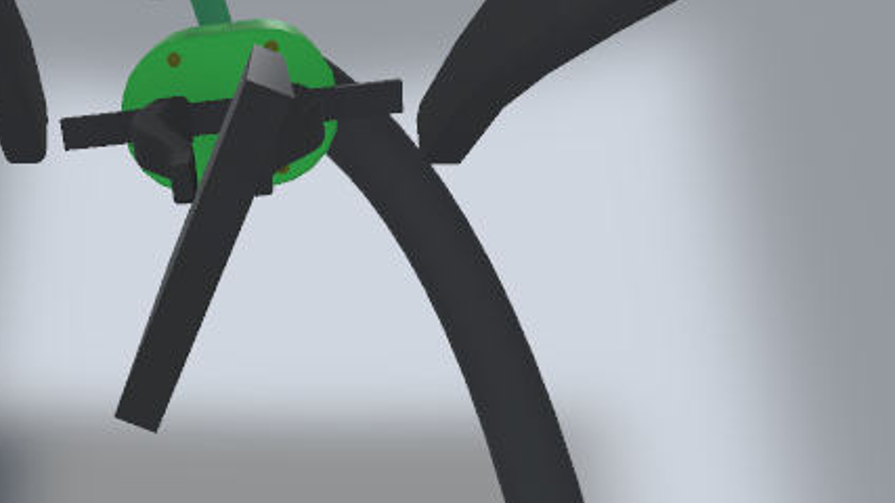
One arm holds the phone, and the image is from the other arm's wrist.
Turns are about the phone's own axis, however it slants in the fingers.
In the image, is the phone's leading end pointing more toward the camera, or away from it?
toward

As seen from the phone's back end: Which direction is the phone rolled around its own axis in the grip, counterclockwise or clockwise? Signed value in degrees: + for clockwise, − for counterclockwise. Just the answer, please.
-28
